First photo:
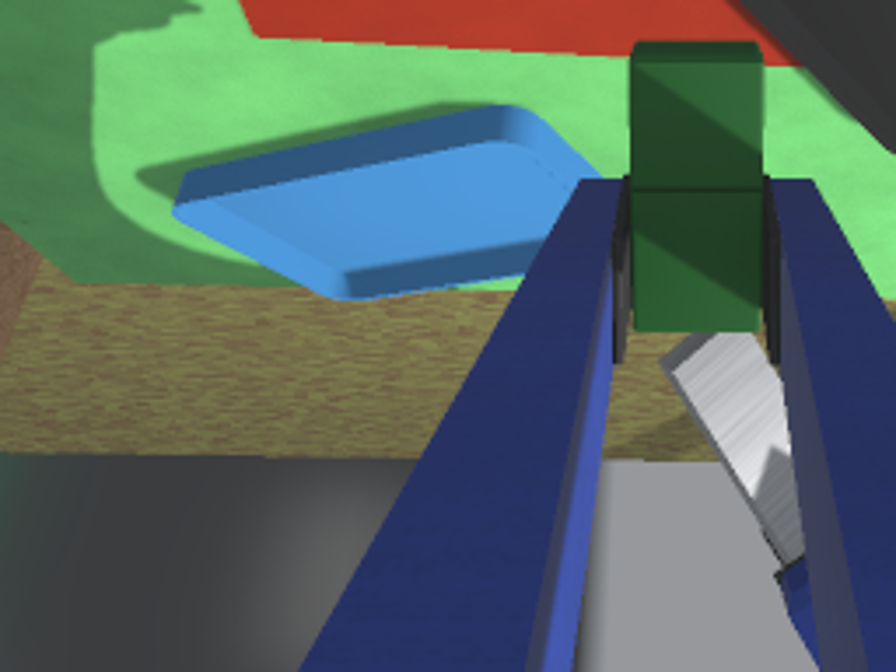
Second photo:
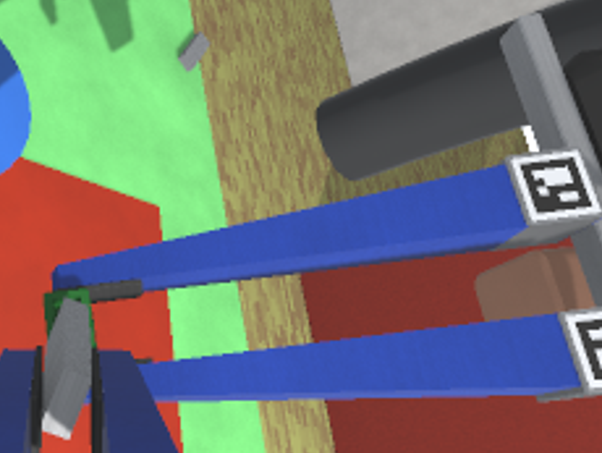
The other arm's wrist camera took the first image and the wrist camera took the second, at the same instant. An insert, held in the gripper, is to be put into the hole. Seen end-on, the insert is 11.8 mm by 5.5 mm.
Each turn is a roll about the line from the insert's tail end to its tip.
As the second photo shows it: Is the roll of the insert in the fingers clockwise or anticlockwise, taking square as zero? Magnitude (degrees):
clockwise, 20°
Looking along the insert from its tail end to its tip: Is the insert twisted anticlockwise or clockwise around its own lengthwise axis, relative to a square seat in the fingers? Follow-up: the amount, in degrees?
clockwise, 20°
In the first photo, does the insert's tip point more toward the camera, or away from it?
toward
